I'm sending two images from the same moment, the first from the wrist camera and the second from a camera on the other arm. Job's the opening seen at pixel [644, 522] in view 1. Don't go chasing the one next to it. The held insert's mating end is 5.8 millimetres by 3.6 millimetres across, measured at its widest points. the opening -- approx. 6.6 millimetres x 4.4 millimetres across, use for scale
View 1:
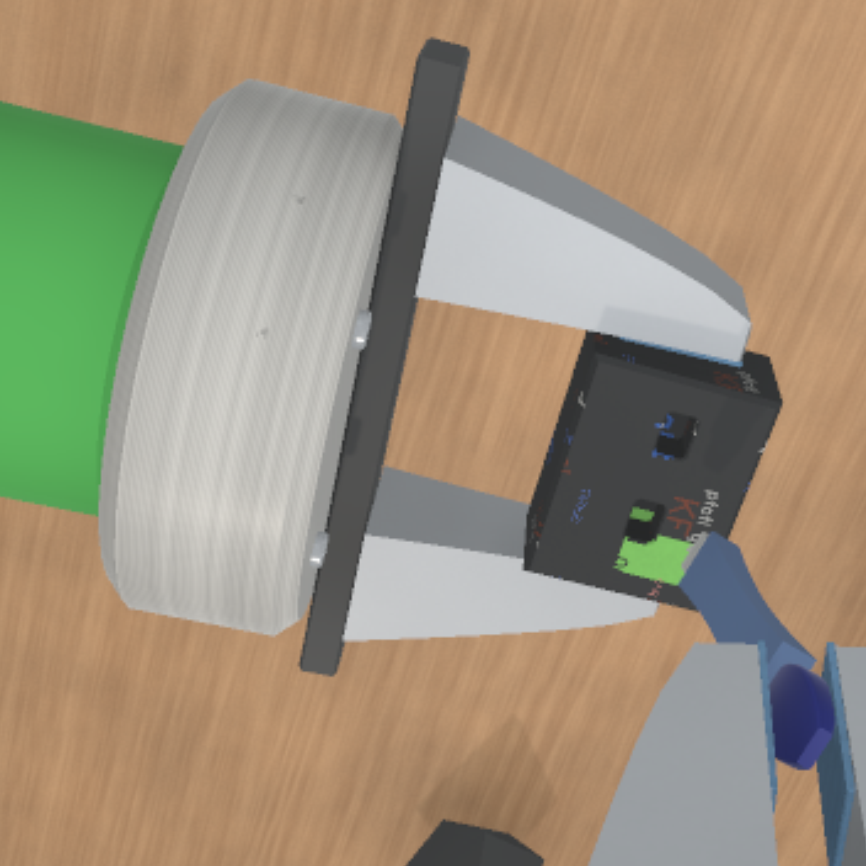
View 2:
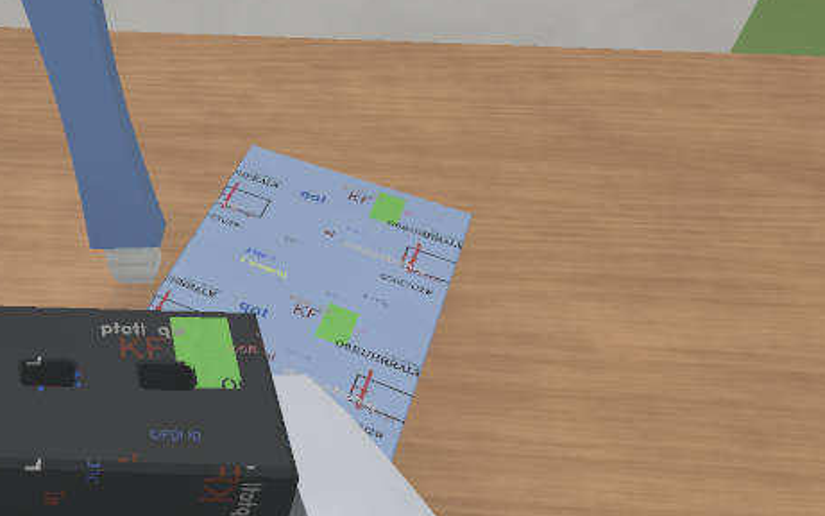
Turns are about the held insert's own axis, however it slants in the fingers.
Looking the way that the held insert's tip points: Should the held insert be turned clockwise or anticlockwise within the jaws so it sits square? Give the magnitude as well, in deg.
30° anticlockwise
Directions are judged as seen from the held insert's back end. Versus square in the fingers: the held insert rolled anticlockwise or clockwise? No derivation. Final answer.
Clockwise
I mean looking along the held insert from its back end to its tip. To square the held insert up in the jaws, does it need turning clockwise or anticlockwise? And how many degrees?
30° anticlockwise
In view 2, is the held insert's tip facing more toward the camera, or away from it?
Away
